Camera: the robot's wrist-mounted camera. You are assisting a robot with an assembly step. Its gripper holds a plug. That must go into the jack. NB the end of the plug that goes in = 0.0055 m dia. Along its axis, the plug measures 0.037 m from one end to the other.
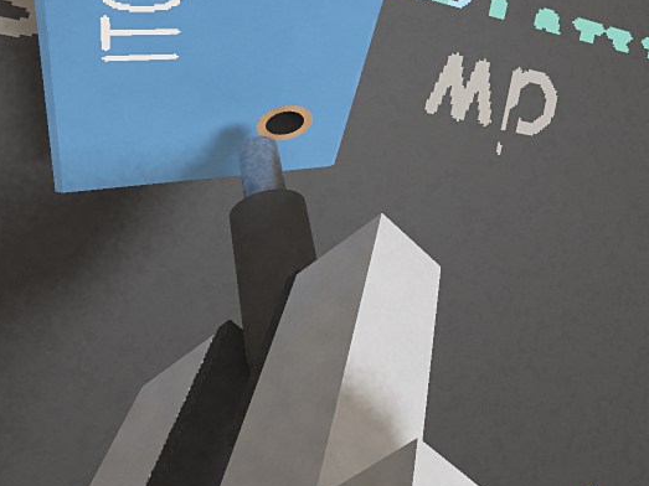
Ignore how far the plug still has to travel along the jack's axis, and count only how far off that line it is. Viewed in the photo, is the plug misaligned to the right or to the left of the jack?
Left
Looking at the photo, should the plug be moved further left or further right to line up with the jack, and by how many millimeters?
Further right, 4 mm
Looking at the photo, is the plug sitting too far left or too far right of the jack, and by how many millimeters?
Too far left, 4 mm
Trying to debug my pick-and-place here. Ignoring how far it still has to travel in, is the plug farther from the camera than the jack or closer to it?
Closer
